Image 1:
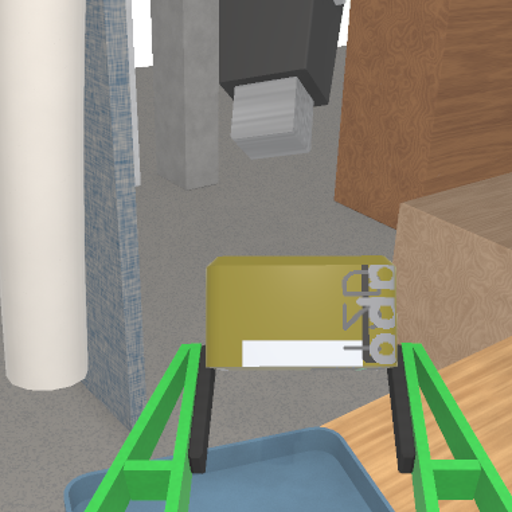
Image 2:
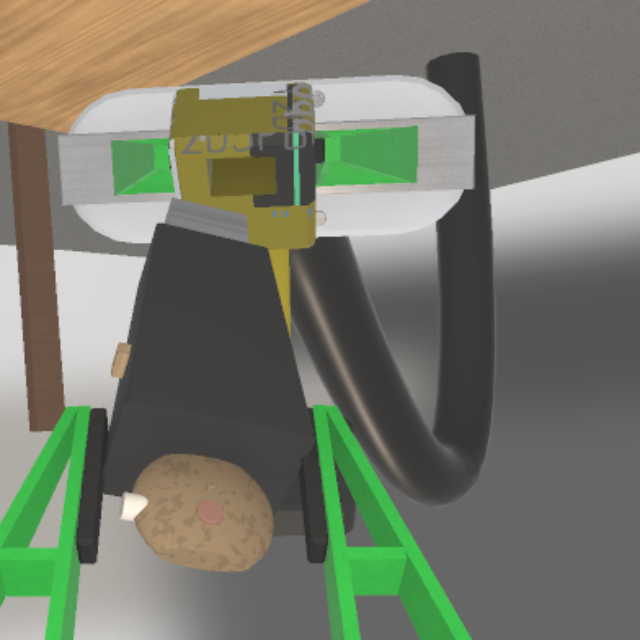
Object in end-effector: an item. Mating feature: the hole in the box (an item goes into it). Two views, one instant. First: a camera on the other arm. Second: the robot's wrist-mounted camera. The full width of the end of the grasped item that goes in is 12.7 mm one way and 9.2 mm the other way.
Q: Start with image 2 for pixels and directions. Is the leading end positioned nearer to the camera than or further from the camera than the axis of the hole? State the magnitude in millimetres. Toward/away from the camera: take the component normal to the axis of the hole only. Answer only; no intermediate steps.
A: Nearer, 12.1 mm
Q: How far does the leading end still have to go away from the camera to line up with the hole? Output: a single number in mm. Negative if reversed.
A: 12.1
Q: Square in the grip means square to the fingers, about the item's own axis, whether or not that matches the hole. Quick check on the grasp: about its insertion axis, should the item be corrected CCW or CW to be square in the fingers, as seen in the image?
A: CCW
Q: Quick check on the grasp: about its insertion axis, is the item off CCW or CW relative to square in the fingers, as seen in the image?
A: CW
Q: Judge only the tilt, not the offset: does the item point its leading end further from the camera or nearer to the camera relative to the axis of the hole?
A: Further
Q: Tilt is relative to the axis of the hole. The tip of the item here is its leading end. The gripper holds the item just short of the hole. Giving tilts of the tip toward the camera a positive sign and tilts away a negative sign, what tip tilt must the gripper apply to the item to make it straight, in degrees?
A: +9.8°
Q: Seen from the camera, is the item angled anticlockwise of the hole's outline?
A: No
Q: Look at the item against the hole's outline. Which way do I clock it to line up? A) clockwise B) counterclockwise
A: B
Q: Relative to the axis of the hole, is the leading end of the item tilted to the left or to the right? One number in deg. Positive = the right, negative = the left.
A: -2.5
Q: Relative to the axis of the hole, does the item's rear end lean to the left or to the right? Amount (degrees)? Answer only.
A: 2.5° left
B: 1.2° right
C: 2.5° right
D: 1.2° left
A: C
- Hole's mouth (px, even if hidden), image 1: (299, 275)
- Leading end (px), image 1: (270, 146)
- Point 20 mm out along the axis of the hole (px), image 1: (299, 160)
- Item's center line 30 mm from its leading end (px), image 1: (281, 8)
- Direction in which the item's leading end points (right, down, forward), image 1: [-0.06, 0.97, -0.24]
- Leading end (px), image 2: (201, 227)
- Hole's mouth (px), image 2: (242, 176)
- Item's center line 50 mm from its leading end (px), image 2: (203, 454)
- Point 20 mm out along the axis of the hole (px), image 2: (239, 252)
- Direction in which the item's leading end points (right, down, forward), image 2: [0.00, -0.70, 0.71]
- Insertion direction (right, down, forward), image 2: [0.04, -0.81, 0.58]
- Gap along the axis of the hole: 26.5 mm
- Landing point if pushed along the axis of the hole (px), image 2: (208, 124)
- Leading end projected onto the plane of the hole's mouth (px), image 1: (271, 285)
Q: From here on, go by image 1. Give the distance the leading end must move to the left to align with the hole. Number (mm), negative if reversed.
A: -5.1
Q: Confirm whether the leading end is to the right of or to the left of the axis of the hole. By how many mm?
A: Left, 5.1 mm
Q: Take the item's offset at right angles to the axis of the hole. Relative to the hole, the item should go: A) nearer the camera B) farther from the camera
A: A
